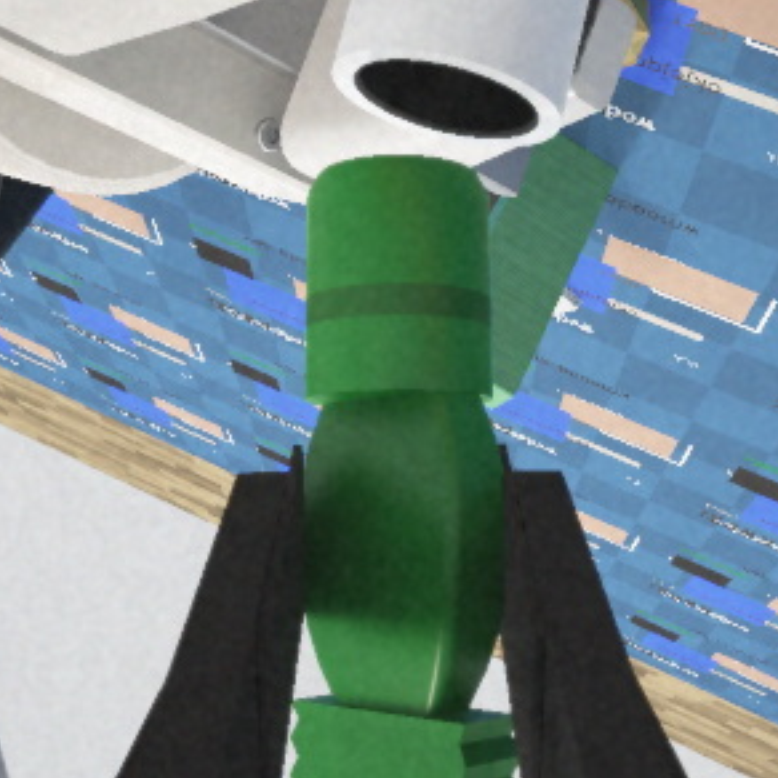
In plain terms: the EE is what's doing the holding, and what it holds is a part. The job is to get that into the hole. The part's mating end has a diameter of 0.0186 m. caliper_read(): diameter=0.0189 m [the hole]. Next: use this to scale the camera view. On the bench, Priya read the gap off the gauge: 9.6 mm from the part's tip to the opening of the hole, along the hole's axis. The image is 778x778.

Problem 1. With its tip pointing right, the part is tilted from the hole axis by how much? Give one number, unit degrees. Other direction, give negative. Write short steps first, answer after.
Tip at (397,178)
50 mm back along its center line: (400,687)
If it were straight, that would be at (273,673)
The difference has a component of 126.0 px right
At about 10.58 px/mm, that's 126.0 / 10.58 = 11.9 mm
Its rear end leans asin(11.9 / 50) = 14° that way, so its tip points left
Answer: -14

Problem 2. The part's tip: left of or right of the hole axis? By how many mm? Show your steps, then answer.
Tip at (397,178), hole at (445,101)
Gap along the axis ≈ 9.6 mm
Pushed straight in, it lands at (419,93)
Its miss has a component of 27.7 px left
Scale that way ≈ 9.53 px/mm
Offset = 27.7 / 9.53 = 2.9 mm
Answer: 2.9 mm left
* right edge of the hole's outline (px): (532,123)
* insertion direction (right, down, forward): [0.23, -0.95, 0.21]
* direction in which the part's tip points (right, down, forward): [-0.01, -0.98, 0.21]
